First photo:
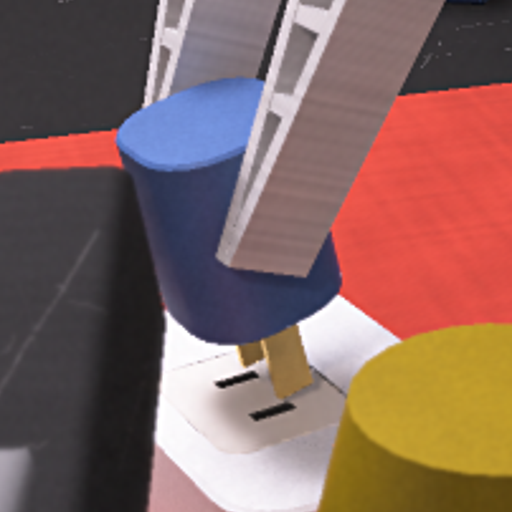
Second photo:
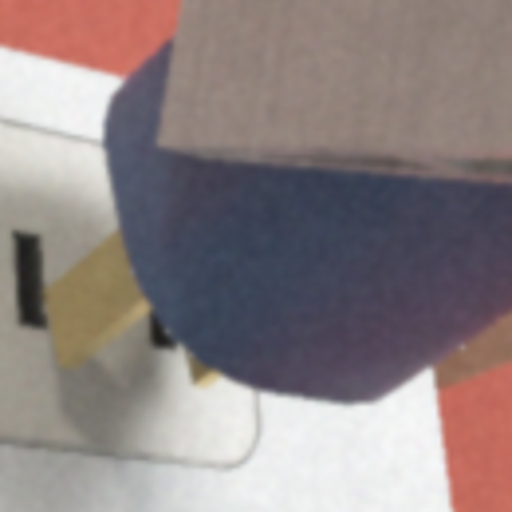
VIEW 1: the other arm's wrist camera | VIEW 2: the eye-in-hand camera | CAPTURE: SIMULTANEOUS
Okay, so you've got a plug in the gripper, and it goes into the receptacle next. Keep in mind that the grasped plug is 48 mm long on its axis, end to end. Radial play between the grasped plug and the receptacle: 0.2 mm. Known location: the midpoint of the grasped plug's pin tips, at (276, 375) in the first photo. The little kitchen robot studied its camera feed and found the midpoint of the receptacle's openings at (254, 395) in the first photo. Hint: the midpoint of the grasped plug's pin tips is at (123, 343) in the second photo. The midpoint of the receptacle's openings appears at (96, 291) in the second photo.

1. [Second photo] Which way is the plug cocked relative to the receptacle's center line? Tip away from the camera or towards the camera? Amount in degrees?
5° towards
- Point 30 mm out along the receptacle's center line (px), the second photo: (368, 159)
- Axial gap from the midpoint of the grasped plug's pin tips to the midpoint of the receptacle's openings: 2.0 mm
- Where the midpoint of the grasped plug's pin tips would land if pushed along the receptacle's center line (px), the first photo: (277, 386)
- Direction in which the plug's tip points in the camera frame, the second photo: [-0.64, 0.54, 0.55]
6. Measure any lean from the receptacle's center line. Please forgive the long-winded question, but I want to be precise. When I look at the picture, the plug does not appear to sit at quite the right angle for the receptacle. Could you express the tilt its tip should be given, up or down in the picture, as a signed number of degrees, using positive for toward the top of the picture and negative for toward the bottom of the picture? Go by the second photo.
+10°
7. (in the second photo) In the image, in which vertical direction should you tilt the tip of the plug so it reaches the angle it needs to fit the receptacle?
Up
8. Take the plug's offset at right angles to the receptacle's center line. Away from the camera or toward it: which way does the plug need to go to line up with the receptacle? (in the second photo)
away
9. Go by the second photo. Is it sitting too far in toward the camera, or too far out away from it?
Too far in toward the camera
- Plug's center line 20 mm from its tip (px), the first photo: (249, 274)
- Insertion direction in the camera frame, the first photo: [0.02, 0.93, 0.38]
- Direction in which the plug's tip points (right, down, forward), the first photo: [0.19, 0.87, 0.46]
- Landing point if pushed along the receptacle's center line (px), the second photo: (107, 350)
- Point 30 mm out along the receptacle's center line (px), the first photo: (244, 228)
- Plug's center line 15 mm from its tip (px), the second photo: (248, 244)
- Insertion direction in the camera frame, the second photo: [-0.68, 0.37, 0.64]
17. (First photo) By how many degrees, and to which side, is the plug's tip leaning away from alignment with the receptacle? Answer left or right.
10 degrees, right
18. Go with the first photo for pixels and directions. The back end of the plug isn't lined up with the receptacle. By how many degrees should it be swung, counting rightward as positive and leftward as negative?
+10°
